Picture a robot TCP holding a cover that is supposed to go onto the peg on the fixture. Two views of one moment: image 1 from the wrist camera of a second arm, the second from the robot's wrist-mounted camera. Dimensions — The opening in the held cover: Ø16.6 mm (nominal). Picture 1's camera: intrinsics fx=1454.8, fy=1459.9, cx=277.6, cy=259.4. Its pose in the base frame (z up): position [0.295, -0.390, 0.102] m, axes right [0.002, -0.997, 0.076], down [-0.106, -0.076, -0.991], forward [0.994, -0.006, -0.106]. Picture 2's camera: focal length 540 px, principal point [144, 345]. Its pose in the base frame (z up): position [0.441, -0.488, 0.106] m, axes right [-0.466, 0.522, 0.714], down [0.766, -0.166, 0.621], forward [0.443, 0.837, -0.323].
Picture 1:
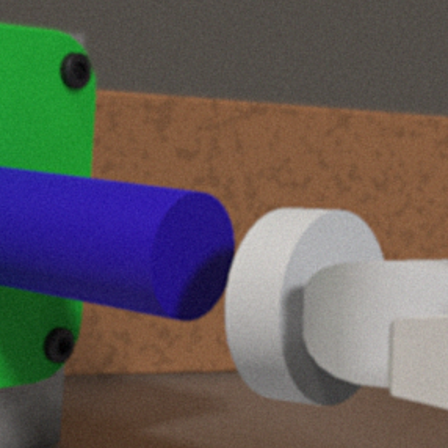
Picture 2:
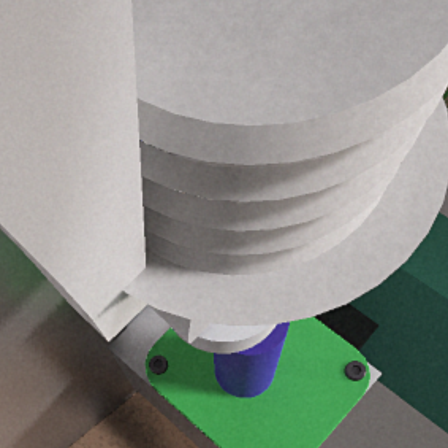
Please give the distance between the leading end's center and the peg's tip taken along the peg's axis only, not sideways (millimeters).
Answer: 11.5 mm
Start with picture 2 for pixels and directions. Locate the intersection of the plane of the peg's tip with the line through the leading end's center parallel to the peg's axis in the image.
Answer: [222, 317]
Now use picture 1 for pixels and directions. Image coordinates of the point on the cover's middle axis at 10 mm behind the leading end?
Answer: [350, 309]
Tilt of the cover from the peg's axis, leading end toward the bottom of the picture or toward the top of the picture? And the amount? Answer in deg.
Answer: Down, 4.1°
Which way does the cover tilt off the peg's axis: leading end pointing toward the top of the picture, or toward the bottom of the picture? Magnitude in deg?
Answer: Down, 4.1°
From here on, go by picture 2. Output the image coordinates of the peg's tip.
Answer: [250, 318]
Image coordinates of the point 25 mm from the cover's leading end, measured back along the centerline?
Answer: [229, 233]
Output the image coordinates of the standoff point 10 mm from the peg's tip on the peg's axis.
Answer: [252, 298]
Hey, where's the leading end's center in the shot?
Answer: [222, 295]
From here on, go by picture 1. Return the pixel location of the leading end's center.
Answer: [282, 303]
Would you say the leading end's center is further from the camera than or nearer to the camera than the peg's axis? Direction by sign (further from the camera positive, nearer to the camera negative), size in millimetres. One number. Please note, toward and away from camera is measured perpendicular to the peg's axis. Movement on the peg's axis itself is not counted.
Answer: 4.3
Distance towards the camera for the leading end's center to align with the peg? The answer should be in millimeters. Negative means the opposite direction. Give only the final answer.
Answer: 4.3
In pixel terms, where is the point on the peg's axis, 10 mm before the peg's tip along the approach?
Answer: [257, 267]
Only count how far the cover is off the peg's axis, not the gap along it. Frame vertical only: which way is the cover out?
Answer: Toward the bottom
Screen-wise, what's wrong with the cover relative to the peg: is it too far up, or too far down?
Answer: It's too far down on the screen.
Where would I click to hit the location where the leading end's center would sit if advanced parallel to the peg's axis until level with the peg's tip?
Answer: [210, 290]
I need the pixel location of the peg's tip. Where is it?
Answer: [194, 256]
